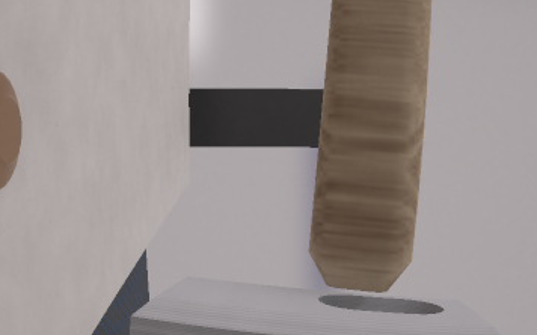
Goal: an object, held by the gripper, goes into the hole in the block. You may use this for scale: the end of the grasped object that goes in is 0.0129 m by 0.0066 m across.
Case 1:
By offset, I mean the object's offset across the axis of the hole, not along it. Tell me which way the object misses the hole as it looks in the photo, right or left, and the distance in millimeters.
Left, 3.3 millimeters
